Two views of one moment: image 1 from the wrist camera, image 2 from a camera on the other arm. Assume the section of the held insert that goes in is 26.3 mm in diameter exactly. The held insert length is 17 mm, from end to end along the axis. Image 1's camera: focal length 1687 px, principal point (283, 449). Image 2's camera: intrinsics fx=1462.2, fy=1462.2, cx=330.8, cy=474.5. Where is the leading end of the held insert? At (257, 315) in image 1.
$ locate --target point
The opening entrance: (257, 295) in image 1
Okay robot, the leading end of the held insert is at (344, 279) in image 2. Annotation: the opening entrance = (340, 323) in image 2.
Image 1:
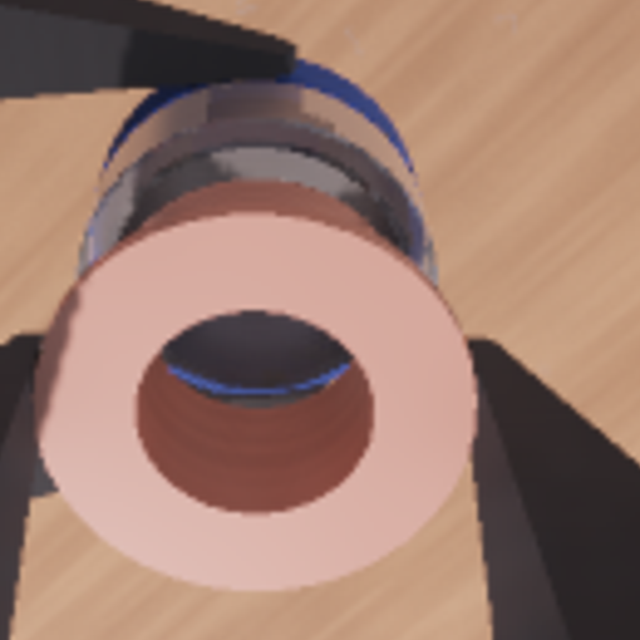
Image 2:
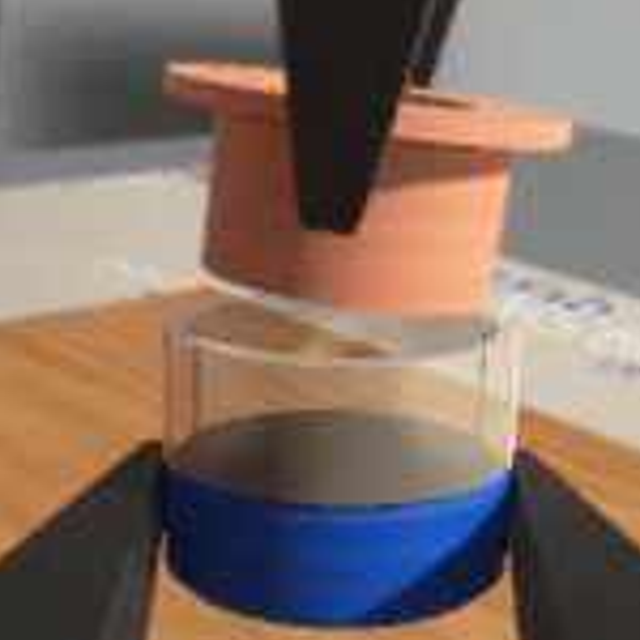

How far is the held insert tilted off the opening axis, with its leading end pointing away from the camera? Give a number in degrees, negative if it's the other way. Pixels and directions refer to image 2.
1
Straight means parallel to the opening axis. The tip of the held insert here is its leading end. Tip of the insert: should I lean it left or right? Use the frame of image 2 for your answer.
Right.
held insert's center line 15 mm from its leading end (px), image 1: (255, 405)
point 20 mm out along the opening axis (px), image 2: (345, 98)
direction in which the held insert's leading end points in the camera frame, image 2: [-0.13, 0.94, 0.31]
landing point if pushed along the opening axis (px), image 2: (343, 323)
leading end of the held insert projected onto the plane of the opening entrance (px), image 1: (257, 298)
